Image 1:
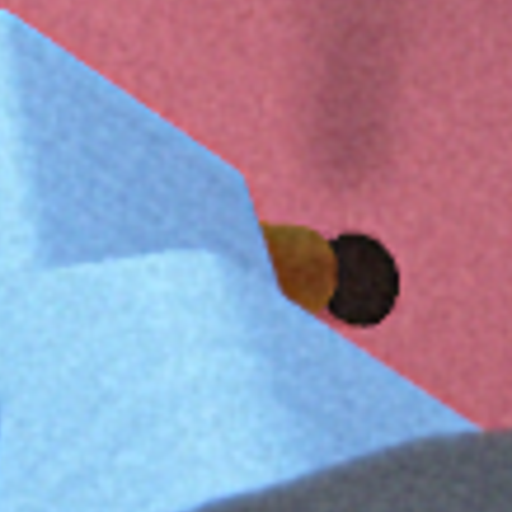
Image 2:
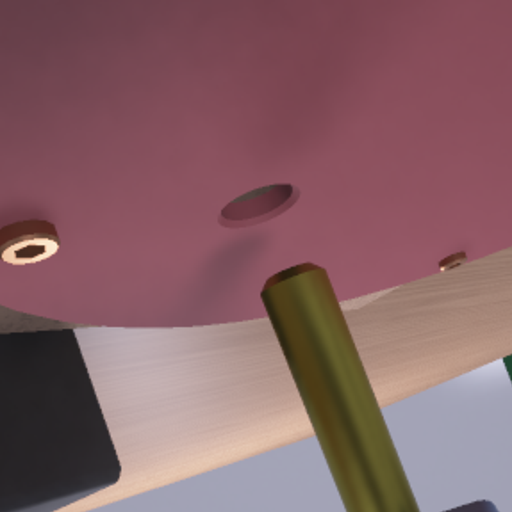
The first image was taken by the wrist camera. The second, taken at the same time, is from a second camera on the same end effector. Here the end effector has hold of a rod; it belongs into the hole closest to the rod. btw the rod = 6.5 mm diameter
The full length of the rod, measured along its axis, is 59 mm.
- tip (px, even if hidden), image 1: (299, 273)
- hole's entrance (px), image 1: (349, 282)
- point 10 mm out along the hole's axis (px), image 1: (289, 296)
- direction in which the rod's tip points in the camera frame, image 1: [0.61, 0.01, 0.79]
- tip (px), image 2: (288, 272)
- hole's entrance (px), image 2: (259, 207)
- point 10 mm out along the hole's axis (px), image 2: (297, 308)
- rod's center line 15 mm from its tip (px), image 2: (347, 422)
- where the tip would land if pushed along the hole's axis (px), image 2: (265, 210)
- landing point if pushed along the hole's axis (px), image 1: (335, 265)
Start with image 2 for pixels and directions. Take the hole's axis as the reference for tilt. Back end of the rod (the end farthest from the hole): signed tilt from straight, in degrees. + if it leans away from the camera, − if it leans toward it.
7°
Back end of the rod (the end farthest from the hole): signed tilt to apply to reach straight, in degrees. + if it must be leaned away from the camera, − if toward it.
-7°
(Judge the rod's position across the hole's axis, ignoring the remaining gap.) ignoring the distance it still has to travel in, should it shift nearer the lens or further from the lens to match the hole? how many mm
nearer the lens, 1.4 mm
